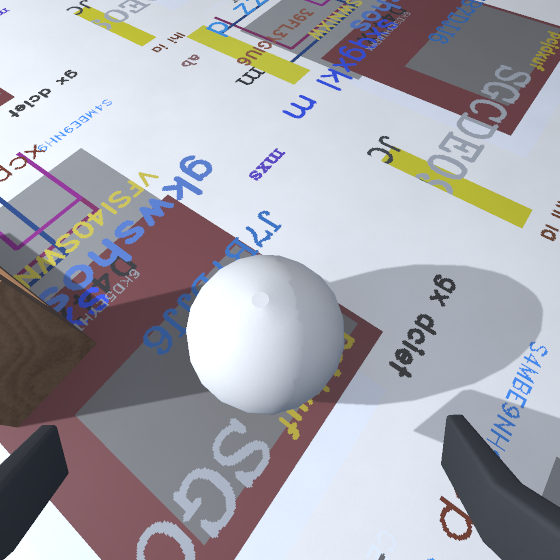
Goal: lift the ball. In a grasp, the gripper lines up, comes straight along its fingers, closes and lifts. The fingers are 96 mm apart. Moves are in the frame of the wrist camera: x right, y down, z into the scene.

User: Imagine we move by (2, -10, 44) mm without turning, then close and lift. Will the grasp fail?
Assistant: No
